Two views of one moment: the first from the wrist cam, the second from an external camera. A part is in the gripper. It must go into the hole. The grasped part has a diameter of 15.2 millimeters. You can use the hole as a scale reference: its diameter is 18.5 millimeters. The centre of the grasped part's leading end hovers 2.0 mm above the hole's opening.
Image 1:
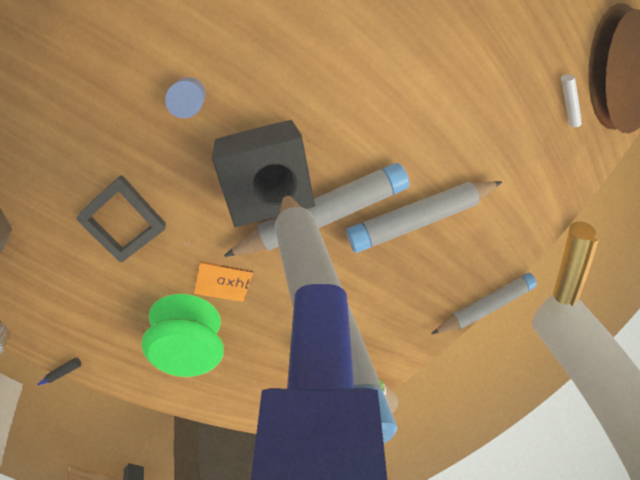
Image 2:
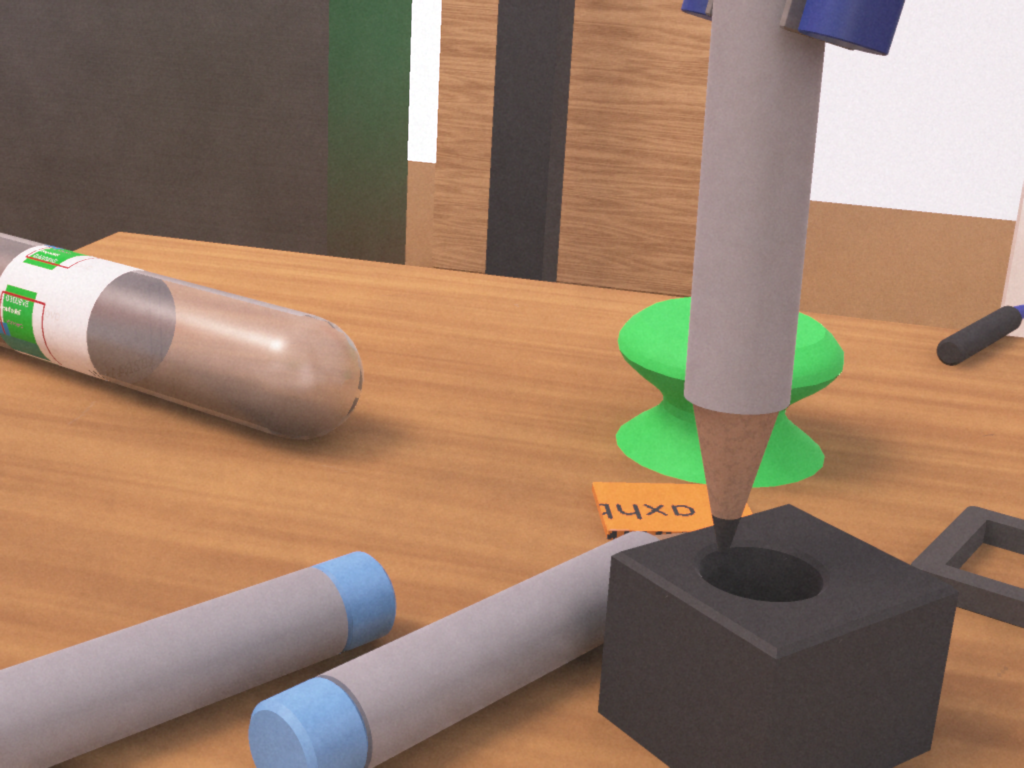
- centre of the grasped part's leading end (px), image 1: [285, 194]
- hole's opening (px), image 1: [274, 185]
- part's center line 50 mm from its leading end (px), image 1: [308, 269]
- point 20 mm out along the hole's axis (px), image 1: [280, 206]
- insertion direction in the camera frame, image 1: [-0.22, -0.55, 0.81]
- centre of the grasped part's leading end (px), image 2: [723, 550]
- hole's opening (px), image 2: [761, 569]
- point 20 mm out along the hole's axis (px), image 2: [777, 445]
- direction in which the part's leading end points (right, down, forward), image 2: [-0.03, 0.95, 0.30]
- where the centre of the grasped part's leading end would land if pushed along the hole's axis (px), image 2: [721, 562]
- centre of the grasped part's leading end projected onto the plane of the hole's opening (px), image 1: [285, 192]
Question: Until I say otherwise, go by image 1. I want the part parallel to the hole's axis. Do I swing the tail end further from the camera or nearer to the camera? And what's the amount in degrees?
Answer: nearer, 2.4°
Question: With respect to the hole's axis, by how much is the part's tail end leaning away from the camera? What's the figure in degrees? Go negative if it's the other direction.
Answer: 2.4
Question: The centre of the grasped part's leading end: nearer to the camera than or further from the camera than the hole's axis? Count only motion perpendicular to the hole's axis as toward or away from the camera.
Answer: further
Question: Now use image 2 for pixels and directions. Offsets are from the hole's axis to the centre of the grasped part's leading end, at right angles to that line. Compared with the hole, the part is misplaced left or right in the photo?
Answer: Left
